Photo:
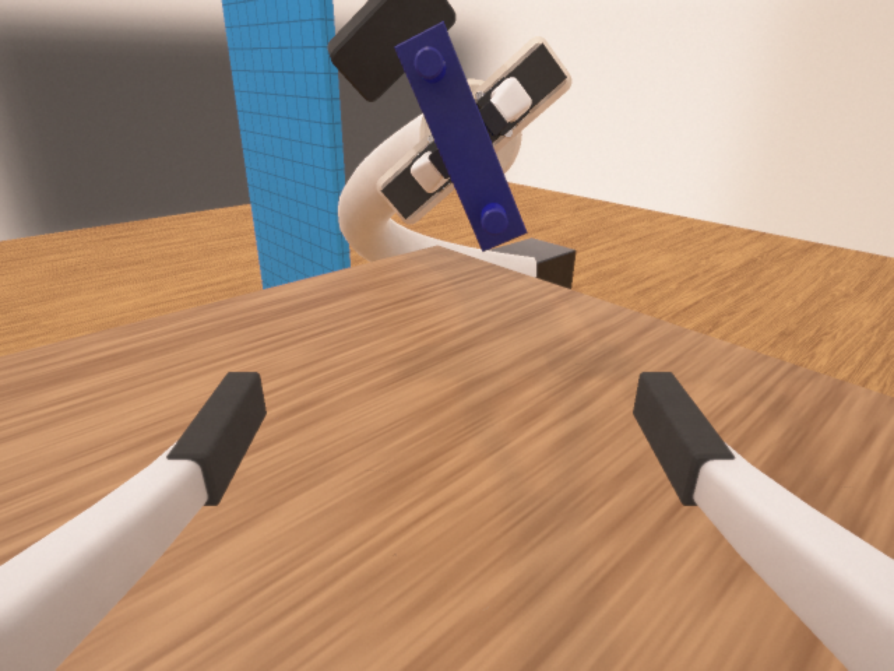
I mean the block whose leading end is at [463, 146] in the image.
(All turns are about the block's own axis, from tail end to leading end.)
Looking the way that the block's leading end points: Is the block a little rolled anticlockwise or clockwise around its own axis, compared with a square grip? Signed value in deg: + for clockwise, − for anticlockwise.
-16
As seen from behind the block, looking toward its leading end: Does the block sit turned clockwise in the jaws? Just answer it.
no
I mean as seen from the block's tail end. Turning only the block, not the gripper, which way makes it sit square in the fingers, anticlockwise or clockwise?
clockwise
